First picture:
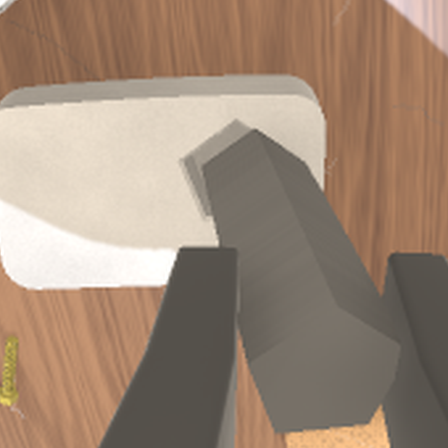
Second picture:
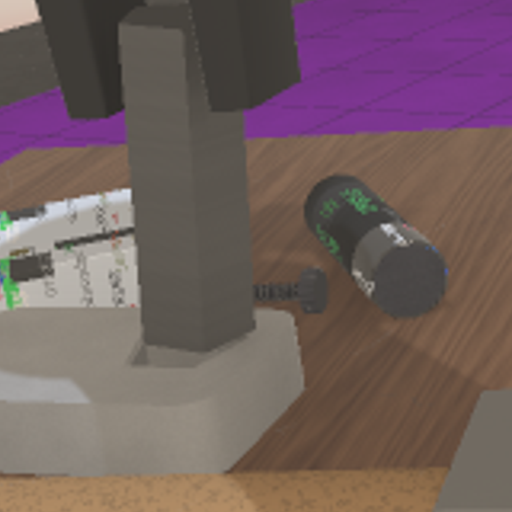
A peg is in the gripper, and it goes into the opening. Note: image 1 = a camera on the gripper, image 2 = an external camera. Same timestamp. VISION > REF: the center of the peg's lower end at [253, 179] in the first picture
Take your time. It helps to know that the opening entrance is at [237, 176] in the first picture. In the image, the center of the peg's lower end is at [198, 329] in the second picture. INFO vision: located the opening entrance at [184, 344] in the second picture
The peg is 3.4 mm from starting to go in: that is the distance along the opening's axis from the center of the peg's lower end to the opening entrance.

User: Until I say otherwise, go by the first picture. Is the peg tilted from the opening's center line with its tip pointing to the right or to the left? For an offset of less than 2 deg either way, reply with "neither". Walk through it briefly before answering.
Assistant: Tip at [253, 179]
50 mm back along its center line: [298, 297]
If it were straight, that would be at [263, 297]
The difference has a component of 34.6 px to the right
At about 5.84 px/mm, that's 34.6 / 5.84 = 5.9 mm
Its back end leans asin(5.9 / 50) = 7° that way, so its tip points to the left
Answer: Left
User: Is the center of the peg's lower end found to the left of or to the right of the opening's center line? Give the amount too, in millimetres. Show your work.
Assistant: Tip at [253, 179], opening at [237, 176]
Gap along the axis ≈ 3.4 mm
Pushed straight in, it lands at [253, 173]
Its miss has a component of 15.8 px to the right
Scale that way ≈ 4.23 px/mm
Offset = 15.8 / 4.23 = 3.7 mm
Answer: Right, 3.7 mm
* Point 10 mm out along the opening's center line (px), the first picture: [238, 194]
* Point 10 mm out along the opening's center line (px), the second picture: [176, 303]
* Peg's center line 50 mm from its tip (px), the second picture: [183, 115]
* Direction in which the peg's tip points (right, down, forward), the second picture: [-0.01, 0.95, 0.31]
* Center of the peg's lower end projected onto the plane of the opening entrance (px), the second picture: [200, 343]
